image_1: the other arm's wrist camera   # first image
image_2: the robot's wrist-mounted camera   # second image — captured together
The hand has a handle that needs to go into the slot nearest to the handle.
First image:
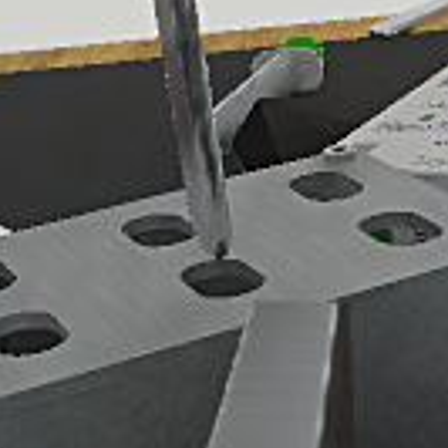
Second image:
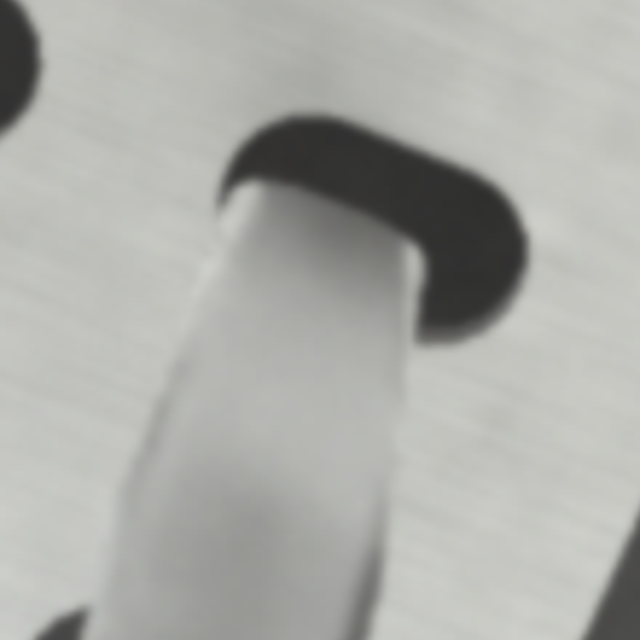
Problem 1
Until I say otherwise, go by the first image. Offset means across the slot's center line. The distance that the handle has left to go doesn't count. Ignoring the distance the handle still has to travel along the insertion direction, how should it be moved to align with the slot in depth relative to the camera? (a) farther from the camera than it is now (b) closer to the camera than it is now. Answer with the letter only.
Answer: b
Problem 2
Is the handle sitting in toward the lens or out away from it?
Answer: out
